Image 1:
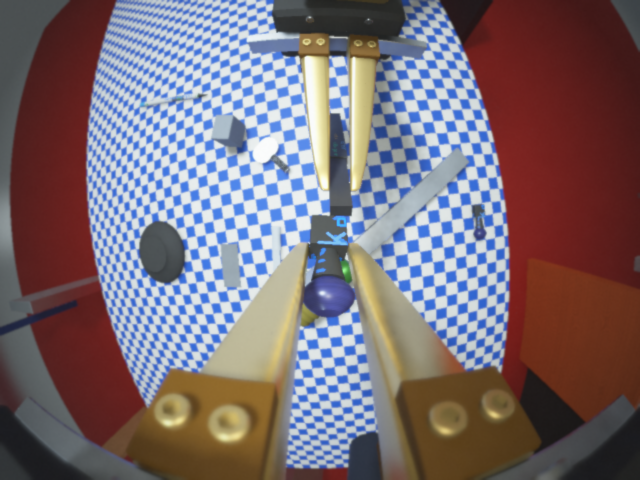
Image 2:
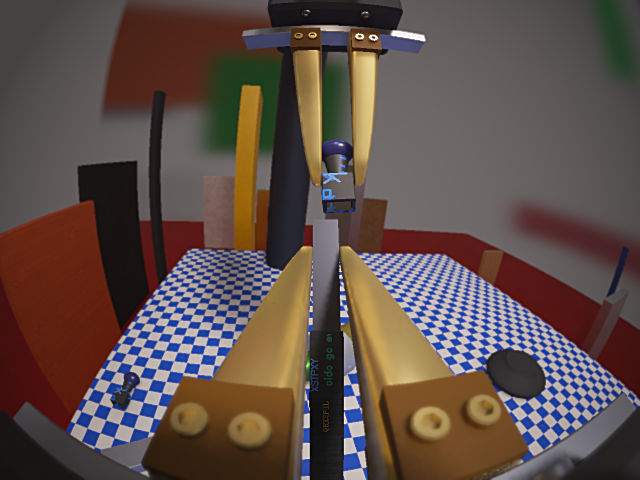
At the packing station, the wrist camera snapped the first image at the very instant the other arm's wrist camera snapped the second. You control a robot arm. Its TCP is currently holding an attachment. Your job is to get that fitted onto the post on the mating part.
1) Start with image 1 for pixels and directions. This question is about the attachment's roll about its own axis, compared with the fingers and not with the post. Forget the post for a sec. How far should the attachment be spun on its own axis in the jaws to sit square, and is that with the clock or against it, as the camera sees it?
5 degrees against the clock
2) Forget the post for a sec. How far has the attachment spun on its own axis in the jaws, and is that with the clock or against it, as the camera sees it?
5 degrees with the clock
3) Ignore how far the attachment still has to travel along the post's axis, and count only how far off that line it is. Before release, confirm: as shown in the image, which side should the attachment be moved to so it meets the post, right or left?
Right
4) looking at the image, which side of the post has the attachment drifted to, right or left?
left
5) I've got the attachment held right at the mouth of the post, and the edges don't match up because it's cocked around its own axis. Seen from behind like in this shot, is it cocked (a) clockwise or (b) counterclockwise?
a
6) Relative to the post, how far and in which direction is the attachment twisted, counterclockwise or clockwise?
It's twisted 5° clockwise.
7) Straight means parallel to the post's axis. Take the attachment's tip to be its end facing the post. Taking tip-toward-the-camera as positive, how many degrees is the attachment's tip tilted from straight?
4 degrees
